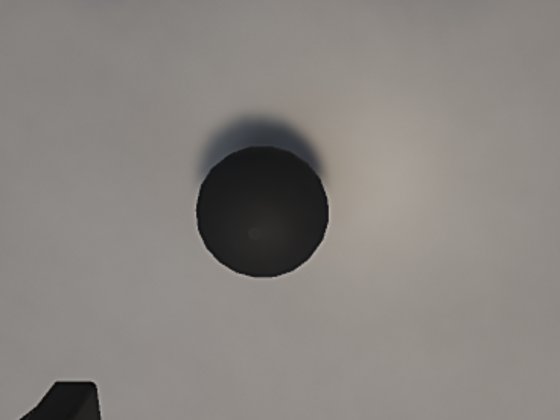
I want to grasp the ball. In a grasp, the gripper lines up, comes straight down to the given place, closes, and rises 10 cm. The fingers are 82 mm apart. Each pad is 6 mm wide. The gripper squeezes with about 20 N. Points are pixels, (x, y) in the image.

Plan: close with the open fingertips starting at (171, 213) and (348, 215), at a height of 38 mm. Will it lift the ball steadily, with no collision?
Yes
